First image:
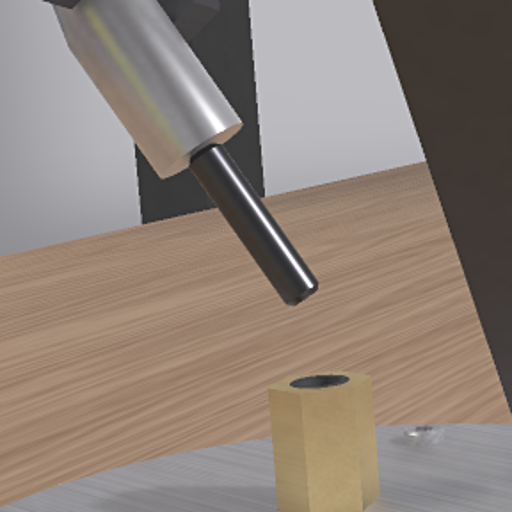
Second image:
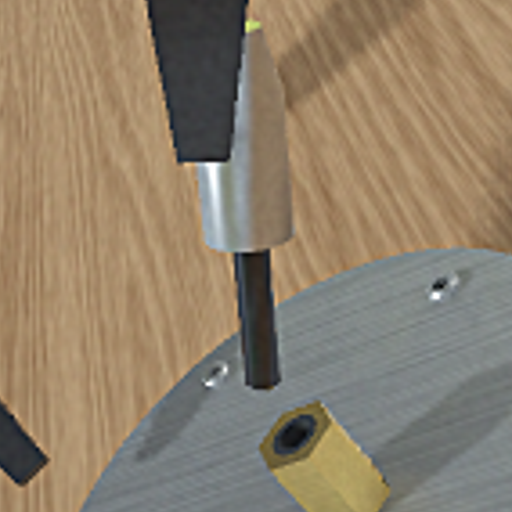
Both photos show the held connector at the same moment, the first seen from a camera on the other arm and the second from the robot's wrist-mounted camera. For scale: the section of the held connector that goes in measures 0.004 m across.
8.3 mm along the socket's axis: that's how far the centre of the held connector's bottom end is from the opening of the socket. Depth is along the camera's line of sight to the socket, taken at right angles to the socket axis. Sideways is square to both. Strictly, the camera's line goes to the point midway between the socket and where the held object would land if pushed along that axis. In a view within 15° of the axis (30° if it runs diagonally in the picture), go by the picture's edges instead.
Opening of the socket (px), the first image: (319, 381)
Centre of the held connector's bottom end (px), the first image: (306, 298)
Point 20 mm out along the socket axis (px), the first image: (303, 183)
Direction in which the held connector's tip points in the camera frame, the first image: [0.57, 0.82, 0.04]
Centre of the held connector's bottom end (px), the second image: (263, 386)
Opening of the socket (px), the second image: (294, 435)
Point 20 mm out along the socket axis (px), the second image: (191, 318)
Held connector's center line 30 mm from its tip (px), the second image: (239, 127)
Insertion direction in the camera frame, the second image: [0.59, 0.68, 0.43]
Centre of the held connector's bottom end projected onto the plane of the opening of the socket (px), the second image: (305, 433)
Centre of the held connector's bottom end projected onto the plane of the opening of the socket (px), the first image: (312, 379)
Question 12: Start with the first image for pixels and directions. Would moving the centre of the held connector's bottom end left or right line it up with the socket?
Right
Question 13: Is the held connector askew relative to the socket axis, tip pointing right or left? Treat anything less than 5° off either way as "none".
Right
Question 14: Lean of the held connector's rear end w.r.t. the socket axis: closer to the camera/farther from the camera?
Farther
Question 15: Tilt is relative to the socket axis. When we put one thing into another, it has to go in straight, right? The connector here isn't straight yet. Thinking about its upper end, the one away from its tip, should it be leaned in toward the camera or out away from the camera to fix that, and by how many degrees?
In toward the camera, 10 degrees.
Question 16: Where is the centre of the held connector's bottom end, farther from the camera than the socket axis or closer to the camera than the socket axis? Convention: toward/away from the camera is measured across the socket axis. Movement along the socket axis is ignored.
Farther
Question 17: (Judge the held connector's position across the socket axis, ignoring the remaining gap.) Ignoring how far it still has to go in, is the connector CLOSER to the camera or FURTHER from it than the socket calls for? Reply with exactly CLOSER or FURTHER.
FURTHER
